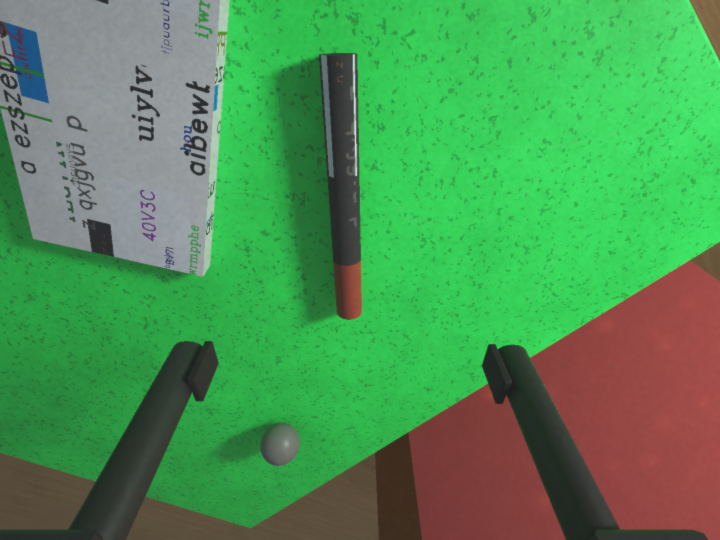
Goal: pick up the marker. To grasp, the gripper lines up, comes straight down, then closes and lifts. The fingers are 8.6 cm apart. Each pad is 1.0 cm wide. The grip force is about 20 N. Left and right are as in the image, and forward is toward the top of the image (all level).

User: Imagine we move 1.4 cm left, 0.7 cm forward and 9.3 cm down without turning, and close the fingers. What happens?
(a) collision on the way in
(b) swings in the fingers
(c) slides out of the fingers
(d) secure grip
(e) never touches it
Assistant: d

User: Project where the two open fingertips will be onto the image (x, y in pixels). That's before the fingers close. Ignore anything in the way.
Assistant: [244, 209] and [407, 212]

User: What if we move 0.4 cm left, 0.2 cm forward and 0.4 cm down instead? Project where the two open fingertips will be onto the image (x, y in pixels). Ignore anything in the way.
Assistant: [207, 339] and [470, 342]

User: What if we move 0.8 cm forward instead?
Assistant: [210, 334] and [489, 337]

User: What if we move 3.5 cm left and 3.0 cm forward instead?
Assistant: [61, 275] and [378, 280]

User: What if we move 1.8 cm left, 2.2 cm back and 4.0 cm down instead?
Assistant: [216, 319] and [409, 321]

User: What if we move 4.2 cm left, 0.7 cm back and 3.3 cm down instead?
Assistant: [143, 303] and [355, 306]

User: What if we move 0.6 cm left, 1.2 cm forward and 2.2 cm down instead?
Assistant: [212, 281] and [456, 284]
